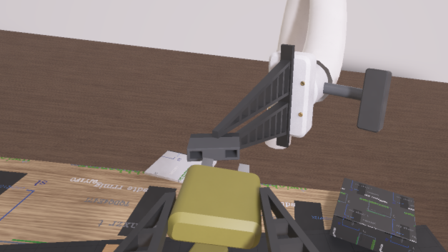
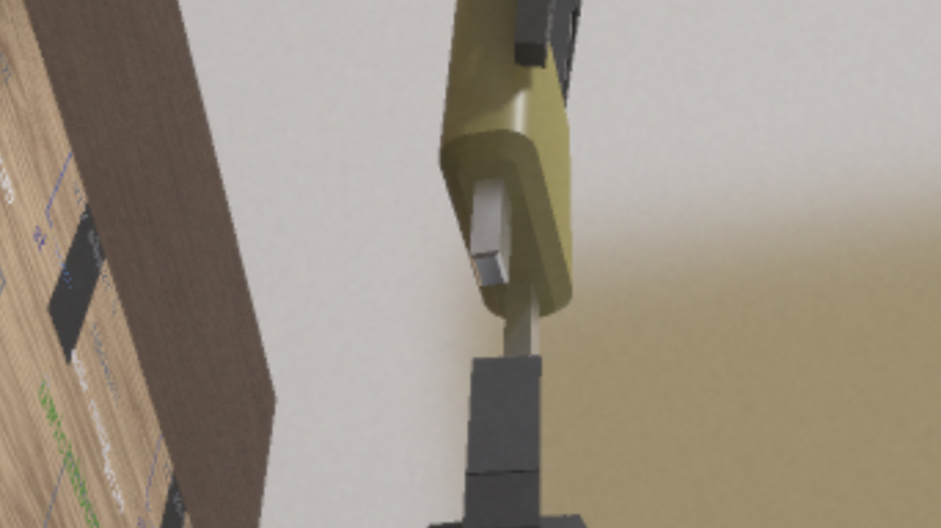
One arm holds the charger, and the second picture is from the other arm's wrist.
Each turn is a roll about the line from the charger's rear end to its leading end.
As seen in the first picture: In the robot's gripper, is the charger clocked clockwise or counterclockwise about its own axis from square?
clockwise

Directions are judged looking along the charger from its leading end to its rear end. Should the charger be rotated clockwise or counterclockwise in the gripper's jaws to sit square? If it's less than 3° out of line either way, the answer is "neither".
clockwise

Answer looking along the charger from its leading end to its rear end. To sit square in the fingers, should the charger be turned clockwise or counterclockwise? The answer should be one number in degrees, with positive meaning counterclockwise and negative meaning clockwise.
-11

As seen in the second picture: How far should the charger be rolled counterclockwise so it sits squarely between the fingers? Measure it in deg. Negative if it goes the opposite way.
-11

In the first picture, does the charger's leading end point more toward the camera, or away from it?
away
